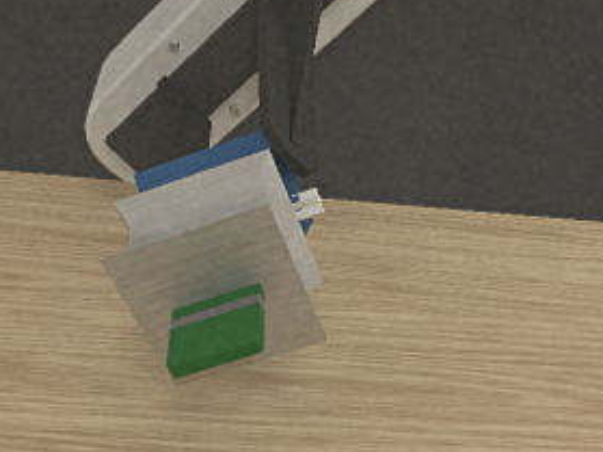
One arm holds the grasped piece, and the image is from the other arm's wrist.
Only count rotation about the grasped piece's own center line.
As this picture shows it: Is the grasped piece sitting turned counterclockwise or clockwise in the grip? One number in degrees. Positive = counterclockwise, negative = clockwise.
-22
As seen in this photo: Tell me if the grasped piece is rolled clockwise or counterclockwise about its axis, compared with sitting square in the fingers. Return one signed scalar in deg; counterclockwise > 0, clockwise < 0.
-22
